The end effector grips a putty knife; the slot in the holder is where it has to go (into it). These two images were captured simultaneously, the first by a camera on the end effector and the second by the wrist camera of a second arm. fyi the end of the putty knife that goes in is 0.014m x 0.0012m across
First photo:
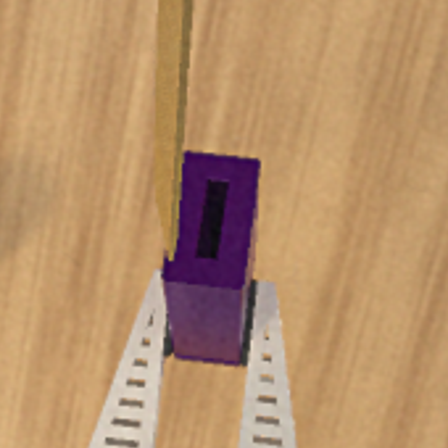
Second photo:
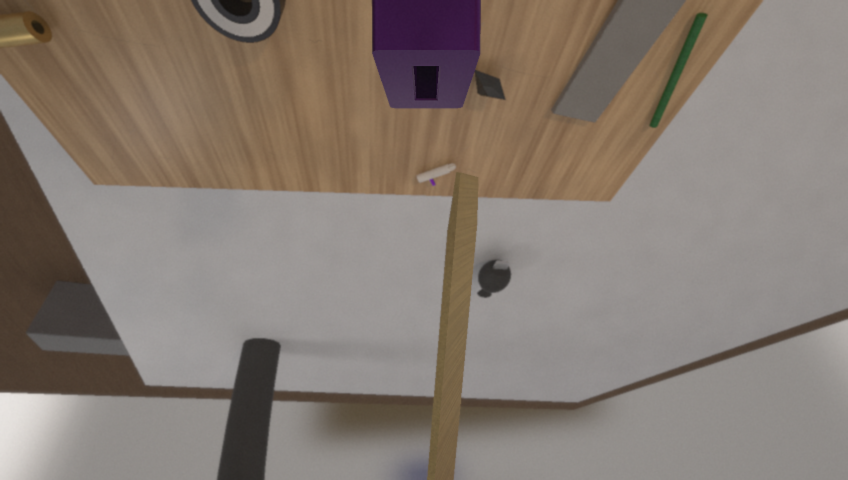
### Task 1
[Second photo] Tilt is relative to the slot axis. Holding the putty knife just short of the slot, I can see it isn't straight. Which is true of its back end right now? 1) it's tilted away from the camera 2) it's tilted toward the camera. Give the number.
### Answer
1
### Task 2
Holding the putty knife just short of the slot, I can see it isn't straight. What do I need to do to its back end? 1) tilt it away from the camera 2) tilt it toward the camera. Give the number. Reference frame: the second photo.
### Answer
2
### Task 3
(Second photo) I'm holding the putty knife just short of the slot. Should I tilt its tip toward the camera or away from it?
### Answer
Away from the camera.
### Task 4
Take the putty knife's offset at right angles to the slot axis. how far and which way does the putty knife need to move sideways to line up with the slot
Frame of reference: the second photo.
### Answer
7.0 mm left
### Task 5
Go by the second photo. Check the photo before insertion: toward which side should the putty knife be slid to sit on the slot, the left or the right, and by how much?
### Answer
The left, 7.0 mm
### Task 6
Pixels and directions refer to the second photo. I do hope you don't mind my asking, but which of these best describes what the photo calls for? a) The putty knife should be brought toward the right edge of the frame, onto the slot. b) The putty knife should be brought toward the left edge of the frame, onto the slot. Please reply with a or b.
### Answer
b
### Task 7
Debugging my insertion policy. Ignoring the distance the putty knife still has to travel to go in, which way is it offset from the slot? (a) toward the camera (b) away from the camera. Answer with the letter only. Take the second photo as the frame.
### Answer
a
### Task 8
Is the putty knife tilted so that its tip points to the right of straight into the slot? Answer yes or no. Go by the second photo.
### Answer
yes
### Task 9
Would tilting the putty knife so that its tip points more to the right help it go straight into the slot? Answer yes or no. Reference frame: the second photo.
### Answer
no
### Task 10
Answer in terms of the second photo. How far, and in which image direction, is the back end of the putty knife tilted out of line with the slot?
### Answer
4.4° to the left
